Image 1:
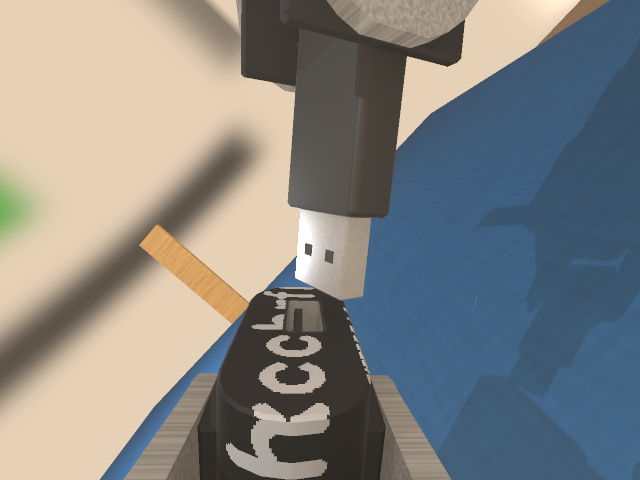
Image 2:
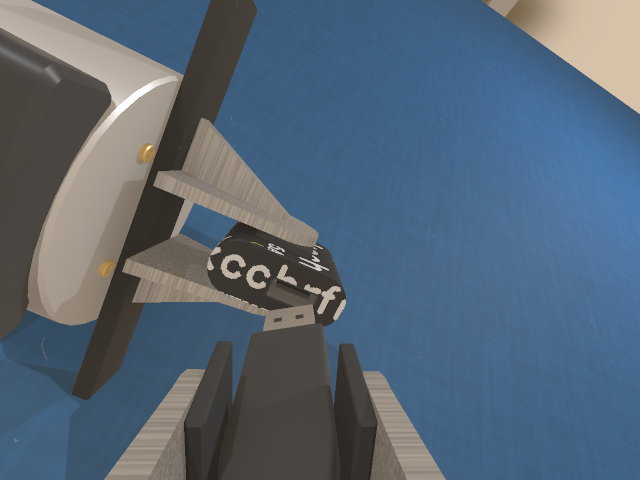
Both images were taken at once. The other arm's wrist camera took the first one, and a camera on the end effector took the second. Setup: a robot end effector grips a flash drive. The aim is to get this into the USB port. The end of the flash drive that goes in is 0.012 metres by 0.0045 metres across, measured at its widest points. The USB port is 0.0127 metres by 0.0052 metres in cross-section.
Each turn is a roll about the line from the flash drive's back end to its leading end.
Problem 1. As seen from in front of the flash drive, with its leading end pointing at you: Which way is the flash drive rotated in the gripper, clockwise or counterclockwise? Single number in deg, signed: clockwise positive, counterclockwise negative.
+12
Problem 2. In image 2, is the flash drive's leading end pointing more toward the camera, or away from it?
Away
